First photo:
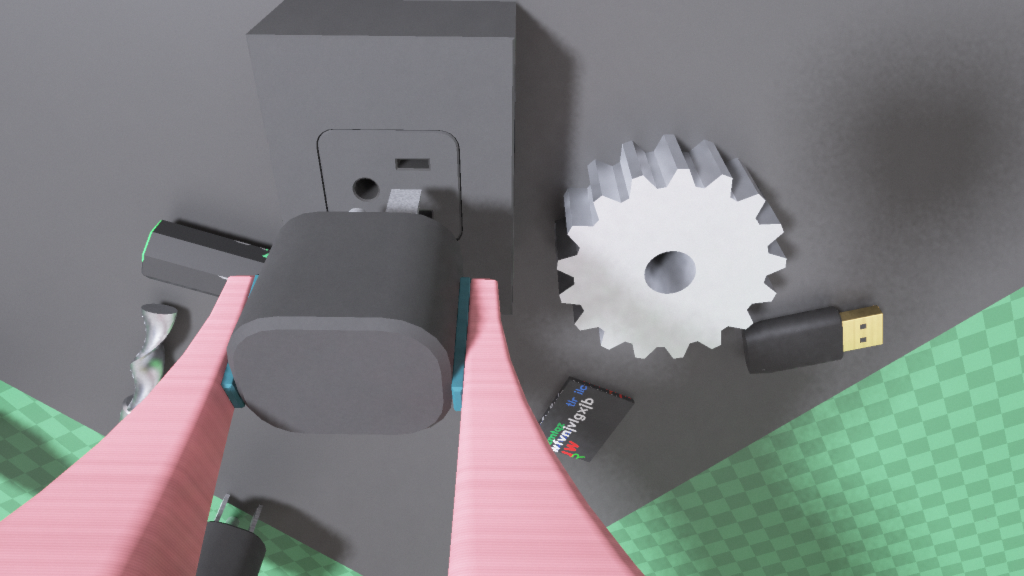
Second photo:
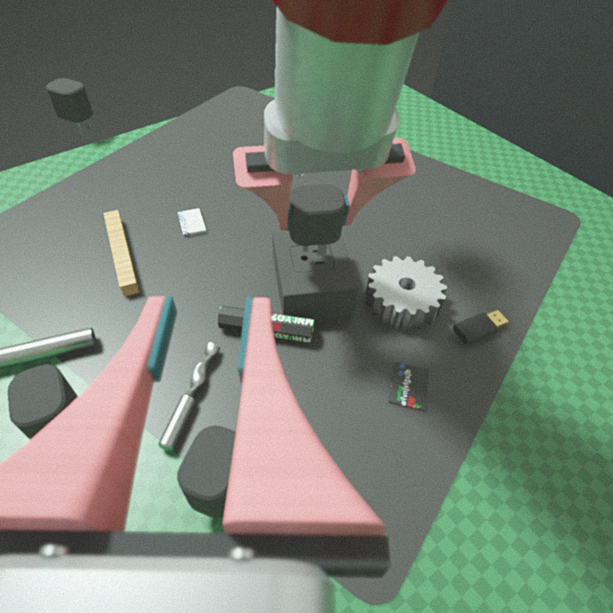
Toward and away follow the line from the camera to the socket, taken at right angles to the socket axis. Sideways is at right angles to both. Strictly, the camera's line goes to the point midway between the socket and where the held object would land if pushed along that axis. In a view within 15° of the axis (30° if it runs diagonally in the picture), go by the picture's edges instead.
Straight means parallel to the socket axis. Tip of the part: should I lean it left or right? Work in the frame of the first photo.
Right.

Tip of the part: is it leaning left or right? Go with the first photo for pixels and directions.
Left.

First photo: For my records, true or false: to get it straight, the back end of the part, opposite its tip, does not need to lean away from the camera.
True

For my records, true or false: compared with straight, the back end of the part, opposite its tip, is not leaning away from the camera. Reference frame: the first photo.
False

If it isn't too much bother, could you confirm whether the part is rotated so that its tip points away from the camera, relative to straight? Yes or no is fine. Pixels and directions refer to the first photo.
No

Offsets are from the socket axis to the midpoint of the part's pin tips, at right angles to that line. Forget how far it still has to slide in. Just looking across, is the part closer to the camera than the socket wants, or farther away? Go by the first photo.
farther away
